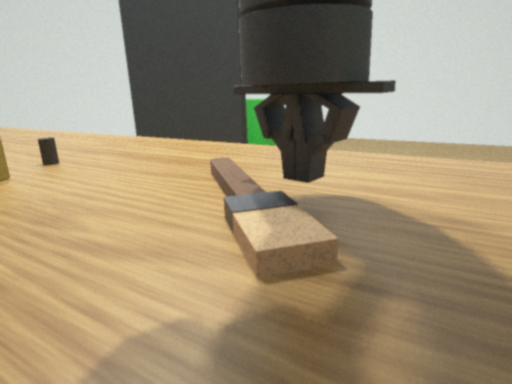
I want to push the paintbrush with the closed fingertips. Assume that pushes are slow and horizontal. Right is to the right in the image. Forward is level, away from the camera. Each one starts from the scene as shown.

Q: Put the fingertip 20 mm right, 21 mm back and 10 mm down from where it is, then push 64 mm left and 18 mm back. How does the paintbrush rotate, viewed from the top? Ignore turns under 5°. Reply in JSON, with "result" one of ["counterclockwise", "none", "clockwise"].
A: {"result": "clockwise"}

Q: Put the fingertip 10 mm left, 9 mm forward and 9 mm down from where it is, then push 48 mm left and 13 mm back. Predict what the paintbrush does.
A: It slides, and turns counterclockwise by about 30° (seen from above).

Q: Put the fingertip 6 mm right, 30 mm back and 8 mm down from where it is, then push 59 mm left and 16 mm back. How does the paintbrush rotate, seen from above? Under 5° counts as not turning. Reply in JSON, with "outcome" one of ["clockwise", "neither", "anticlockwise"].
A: {"outcome": "clockwise"}

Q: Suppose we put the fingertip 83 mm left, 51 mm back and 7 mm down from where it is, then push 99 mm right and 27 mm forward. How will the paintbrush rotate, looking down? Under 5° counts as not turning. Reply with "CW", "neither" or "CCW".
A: CCW

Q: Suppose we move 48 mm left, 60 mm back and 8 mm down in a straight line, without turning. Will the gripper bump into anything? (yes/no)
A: yes

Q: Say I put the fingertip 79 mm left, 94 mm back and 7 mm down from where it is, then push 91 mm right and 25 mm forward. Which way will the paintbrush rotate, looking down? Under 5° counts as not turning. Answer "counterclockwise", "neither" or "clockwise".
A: counterclockwise

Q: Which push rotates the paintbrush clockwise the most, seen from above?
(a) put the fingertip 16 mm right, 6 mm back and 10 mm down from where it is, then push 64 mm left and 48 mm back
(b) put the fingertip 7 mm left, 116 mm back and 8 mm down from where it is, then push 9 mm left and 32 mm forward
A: (a)

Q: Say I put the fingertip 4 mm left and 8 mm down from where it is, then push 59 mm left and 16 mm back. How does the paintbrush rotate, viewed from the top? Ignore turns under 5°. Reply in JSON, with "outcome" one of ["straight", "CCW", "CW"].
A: {"outcome": "CCW"}

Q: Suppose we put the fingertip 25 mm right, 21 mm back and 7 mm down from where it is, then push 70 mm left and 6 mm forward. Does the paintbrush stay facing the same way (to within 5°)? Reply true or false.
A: false

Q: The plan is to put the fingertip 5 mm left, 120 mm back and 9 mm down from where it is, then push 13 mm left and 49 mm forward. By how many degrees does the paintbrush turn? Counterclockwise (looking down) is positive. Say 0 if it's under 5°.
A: 0

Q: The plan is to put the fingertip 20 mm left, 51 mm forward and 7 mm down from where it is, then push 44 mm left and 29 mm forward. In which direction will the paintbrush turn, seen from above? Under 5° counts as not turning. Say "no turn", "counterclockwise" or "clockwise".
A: counterclockwise
